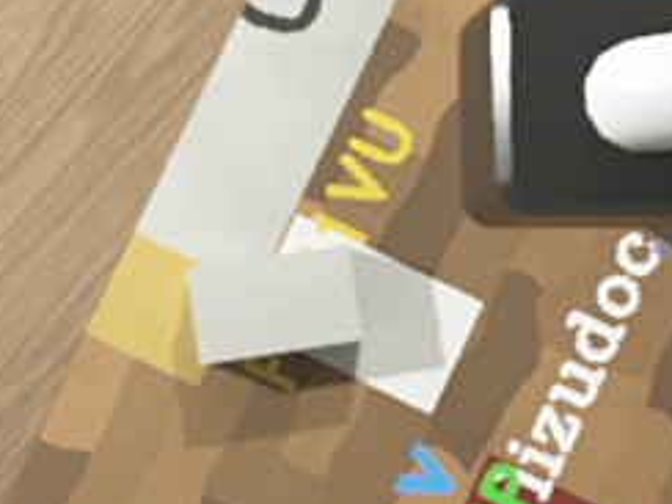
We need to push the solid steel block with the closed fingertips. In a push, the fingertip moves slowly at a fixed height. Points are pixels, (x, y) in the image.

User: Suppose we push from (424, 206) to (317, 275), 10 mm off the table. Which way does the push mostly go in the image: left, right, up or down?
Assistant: left

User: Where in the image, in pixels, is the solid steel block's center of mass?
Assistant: (275, 304)

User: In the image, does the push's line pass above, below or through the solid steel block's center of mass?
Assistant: Through it

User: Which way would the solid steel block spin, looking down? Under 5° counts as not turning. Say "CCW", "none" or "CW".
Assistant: none
